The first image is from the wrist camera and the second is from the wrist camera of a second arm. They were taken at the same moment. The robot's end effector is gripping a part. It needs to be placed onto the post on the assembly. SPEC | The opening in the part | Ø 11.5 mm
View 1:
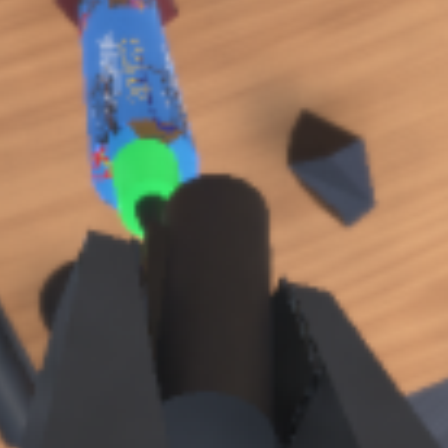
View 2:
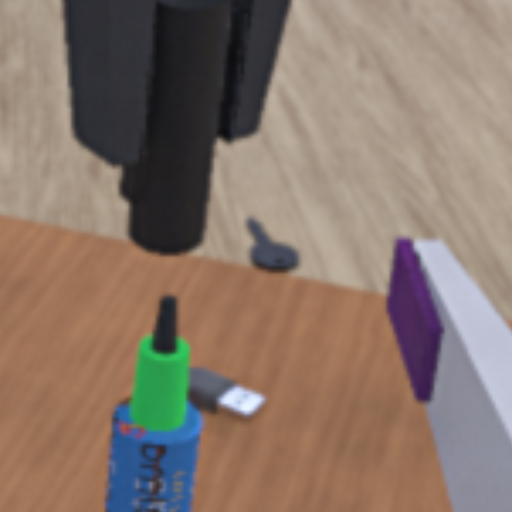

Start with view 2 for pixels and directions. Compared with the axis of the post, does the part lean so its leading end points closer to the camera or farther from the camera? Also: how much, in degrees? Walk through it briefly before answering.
If it were straight, the part would be seen about 62° from end-on
It's seen about 54° from end-on
Its tail end leans 62 - 54 = 8° closer to the camera, so its leading end points farther from the camera
Answer: 8° farther
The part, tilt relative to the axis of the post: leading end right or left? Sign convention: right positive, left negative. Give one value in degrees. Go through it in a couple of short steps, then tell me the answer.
Leading end at (166, 233)
30 mm back along its center line: (179, 93)
If it were straight, that would be at (180, 81)
The difference has a component of 0.3 px left
At about 5.79 px/mm, that's 0.3 / 5.79 = 0.1 mm
Its tail end leans asin(0.1 / 30) = 0° that way
Answer: 0
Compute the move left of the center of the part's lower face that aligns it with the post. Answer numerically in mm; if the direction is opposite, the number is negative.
-1.8
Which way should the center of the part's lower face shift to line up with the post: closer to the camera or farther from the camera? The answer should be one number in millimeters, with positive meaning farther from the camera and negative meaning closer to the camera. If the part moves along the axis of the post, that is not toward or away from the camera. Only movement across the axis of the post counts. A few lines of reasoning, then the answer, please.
View 2: leading end at (166, 233), post at (169, 299)
View 1: leading end at (215, 218), post at (156, 238)
Let g be the gap along the axis, d the offset away from view 2's camera, and s the offset to the right in view 2
s ≈ -1.8 mm
In view 2 it looks 12.2 mm out along the axis: 0.86 g + 0.5 d = 12.2
In view 1 it looks 8.2 mm across the axis (right is positive): 0.91 d + 0.4 s = 8.2
Solving: g = 8.5 mm, d = 9.8 mm
Answer: -9.8
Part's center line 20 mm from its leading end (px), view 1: (212, 297)
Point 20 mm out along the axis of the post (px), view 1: (168, 304)
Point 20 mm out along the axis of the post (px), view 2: (179, 201)
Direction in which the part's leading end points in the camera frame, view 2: [-0.03, 0.75, 0.66]
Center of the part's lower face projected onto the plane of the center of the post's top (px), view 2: (162, 272)
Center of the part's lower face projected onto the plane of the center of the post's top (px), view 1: (208, 194)
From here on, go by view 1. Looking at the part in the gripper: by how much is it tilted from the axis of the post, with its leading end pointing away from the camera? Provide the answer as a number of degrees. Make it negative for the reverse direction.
-3
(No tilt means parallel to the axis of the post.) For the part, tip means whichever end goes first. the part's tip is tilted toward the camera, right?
yes
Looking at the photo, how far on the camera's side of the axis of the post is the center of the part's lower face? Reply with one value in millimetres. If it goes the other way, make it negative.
5.2
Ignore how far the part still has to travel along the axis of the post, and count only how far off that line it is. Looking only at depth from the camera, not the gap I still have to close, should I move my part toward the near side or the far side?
Toward the far side.
